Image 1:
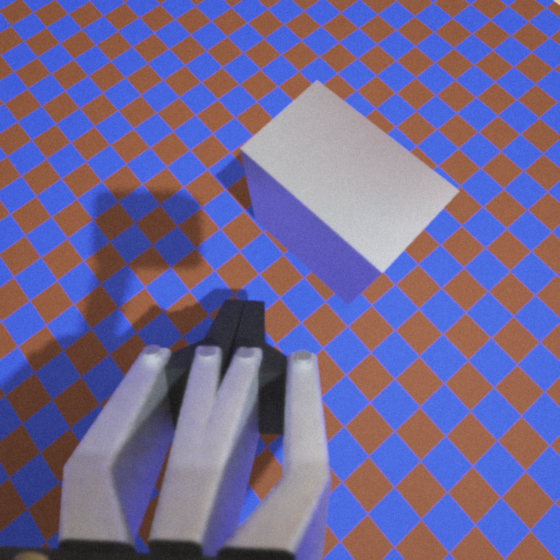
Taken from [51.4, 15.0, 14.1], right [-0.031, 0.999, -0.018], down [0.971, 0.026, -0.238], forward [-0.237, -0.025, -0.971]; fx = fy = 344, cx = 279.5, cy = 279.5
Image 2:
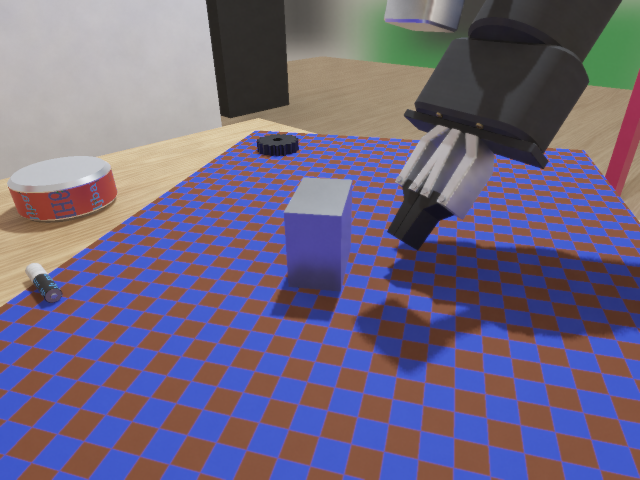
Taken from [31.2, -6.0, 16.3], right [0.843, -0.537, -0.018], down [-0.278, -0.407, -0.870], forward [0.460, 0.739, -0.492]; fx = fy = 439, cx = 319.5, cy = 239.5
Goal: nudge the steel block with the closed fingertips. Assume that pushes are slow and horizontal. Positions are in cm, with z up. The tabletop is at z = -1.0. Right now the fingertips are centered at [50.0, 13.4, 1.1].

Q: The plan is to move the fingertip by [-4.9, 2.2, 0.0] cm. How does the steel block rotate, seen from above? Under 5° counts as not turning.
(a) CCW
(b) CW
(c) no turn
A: b
